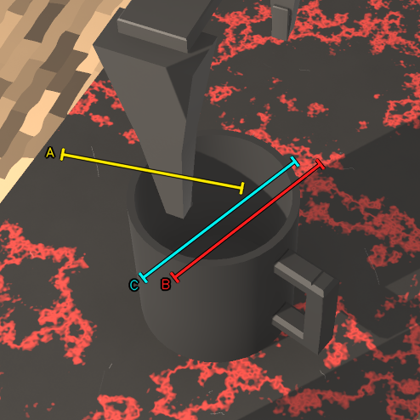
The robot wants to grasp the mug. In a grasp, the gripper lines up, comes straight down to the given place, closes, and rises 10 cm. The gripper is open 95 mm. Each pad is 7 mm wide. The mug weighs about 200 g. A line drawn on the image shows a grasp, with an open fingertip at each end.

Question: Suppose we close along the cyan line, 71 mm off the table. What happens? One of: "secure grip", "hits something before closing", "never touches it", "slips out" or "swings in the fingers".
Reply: secure grip
